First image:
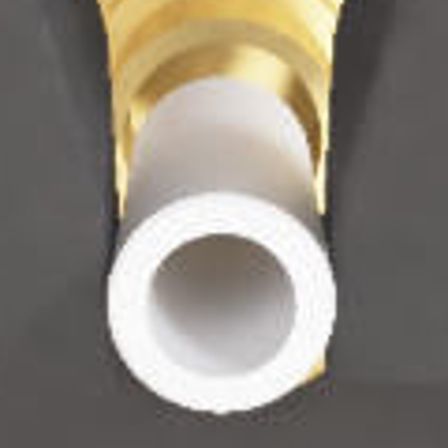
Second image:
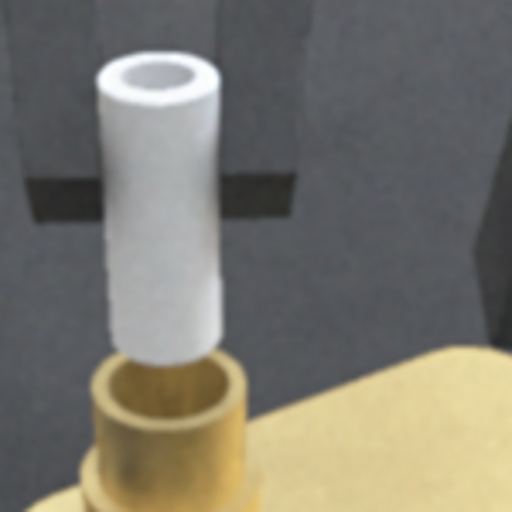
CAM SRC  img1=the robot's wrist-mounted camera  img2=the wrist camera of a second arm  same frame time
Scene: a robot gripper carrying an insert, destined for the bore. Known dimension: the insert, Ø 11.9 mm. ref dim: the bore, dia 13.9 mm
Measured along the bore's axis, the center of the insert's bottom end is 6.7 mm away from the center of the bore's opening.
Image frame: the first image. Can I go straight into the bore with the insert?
Yes. It's lined up and straight, so slide it straight in.
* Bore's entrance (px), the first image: (222, 142)
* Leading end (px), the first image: (220, 166)
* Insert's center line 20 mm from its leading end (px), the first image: (221, 250)
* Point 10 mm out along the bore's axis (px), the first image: (223, 177)
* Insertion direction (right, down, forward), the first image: [-0.01, -0.31, 0.95]
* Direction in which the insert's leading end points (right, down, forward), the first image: [-0.01, -0.31, 0.95]
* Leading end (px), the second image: (165, 334)
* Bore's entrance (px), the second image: (168, 383)
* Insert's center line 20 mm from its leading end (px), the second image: (160, 171)
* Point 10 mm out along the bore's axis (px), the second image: (166, 308)
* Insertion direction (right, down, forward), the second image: [0.02, 0.85, 0.53]
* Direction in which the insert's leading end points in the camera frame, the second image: [0.02, 0.85, 0.53]
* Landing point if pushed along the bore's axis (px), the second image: (167, 383)
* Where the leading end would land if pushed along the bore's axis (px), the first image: (220, 143)
